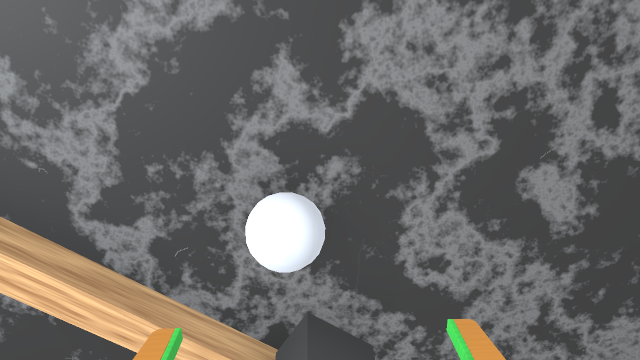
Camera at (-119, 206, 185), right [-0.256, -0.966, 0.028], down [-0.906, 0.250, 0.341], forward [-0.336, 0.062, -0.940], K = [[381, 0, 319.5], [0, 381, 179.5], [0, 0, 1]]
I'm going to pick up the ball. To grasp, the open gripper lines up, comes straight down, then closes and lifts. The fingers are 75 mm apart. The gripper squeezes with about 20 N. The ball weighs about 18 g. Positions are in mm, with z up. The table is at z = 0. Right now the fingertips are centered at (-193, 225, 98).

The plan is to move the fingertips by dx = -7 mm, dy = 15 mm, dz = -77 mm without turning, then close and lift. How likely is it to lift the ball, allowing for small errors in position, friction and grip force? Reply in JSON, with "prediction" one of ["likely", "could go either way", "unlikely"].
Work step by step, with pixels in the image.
Open fingertips: (208, 235) and (363, 231)
Their height above the table: 20 mm
Way in: clear.
The fingers overlap it by 18 mm from their tips.
Width at the pads: 37 mm
Once gripped, the pads press on it about 10° from head-on.
Weight: about 18 g
Center of mass: (285, 231), 1 mm horizontally from the middle of where it's gripped
The pads can hold that.
Answer: {"prediction": "likely"}
